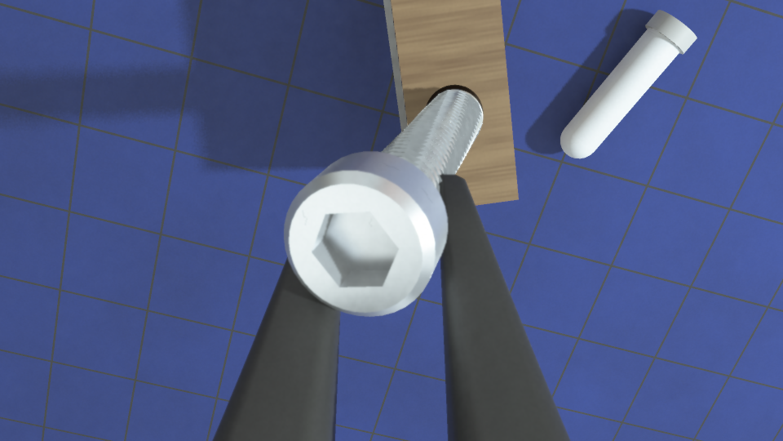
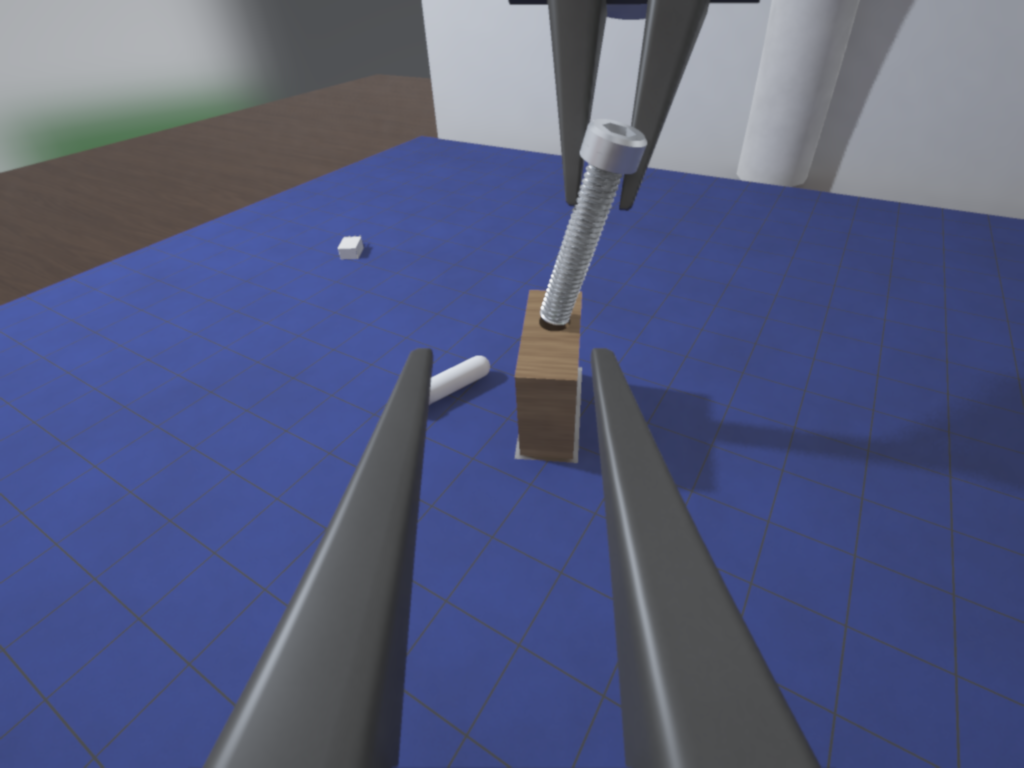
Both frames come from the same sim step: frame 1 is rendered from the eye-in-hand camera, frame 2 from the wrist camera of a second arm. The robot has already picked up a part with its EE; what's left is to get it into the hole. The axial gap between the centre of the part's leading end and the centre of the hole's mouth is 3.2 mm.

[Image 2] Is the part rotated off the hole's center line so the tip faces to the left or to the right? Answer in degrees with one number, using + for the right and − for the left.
-15.5

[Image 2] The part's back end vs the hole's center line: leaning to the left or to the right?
right

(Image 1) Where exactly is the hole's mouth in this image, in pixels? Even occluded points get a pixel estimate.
(453, 114)

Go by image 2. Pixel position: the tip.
(554, 316)

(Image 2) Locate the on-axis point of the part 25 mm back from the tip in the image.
(568, 275)

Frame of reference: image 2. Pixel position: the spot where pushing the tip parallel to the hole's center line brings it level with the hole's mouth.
(554, 321)

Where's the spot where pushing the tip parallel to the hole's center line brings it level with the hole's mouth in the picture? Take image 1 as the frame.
(455, 115)

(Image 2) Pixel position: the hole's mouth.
(554, 321)

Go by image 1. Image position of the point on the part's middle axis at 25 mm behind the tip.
(439, 138)

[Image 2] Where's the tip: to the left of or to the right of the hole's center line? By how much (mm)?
0.3 mm left

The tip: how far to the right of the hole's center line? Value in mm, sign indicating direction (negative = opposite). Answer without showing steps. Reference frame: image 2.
-0.3

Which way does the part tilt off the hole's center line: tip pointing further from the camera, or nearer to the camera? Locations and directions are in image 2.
nearer

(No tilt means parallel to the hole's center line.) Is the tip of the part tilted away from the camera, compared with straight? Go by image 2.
No

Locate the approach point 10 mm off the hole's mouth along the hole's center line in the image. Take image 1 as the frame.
(457, 119)

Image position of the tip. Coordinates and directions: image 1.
(456, 116)

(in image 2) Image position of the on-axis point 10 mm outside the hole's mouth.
(554, 306)

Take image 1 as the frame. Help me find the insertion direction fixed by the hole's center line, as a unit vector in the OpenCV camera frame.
[0.00, -0.28, 0.96]

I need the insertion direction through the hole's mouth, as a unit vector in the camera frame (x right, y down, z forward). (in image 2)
[0.05, 0.70, 0.71]

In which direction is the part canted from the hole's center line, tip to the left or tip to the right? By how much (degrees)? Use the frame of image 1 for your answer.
14.7 degrees right

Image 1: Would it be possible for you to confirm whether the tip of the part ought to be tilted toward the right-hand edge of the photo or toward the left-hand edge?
It ought to be tilted toward the left-hand edge.
